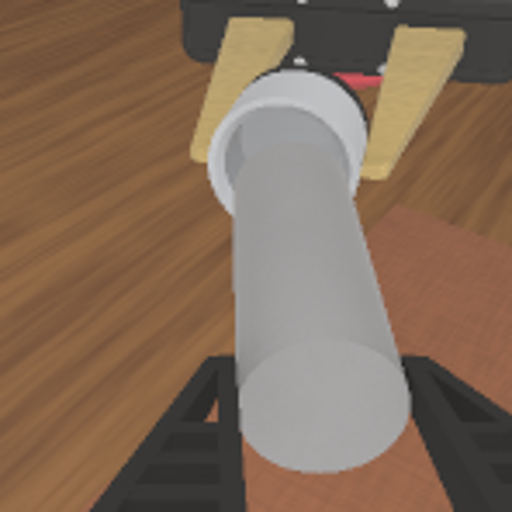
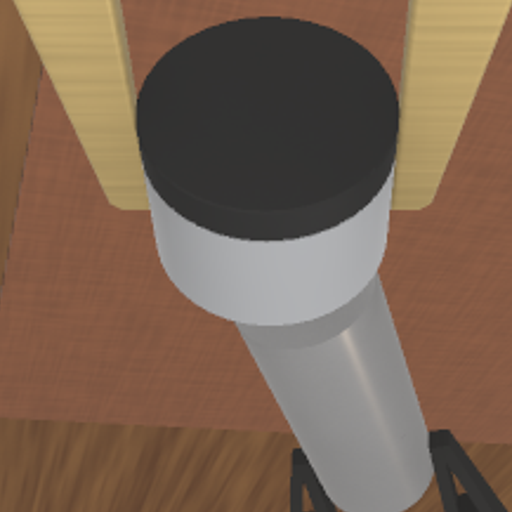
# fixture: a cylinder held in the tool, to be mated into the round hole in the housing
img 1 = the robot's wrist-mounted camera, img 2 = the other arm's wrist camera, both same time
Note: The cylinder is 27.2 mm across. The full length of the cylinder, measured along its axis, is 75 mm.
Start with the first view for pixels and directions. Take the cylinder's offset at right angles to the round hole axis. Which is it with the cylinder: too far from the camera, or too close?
Too close to the camera, 2 mm.
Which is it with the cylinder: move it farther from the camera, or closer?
Move it farther from the camera, 2 mm.
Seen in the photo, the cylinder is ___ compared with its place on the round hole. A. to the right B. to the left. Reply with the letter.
A
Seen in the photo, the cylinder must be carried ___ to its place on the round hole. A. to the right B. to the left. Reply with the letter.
B
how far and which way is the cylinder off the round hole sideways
4 mm right
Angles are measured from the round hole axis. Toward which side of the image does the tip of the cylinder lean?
Left
